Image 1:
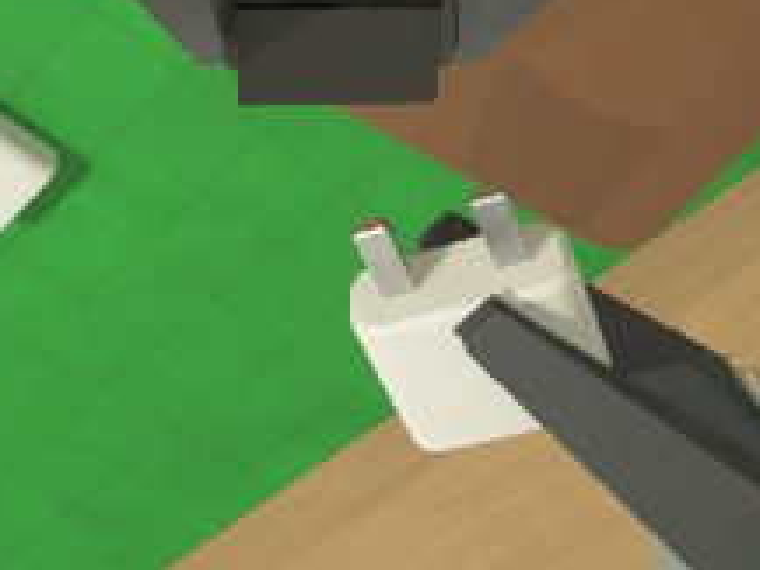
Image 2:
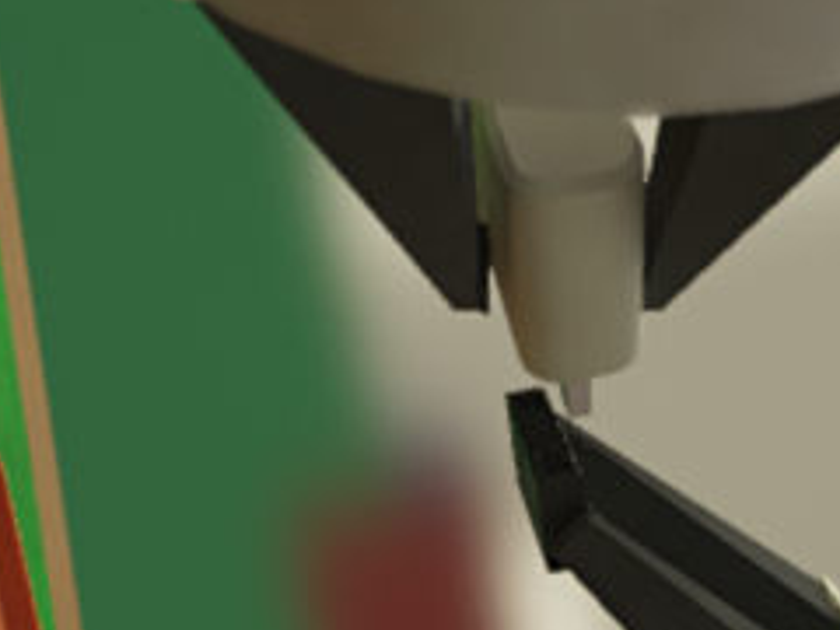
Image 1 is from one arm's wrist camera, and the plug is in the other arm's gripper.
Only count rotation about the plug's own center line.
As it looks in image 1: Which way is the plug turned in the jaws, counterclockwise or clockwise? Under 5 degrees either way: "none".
clockwise
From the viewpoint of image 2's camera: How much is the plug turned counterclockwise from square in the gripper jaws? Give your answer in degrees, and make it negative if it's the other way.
13.2
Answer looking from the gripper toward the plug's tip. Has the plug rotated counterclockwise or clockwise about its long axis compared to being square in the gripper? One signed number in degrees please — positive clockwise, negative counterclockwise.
-13.2
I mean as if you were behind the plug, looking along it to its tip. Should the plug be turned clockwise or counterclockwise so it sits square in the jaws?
clockwise
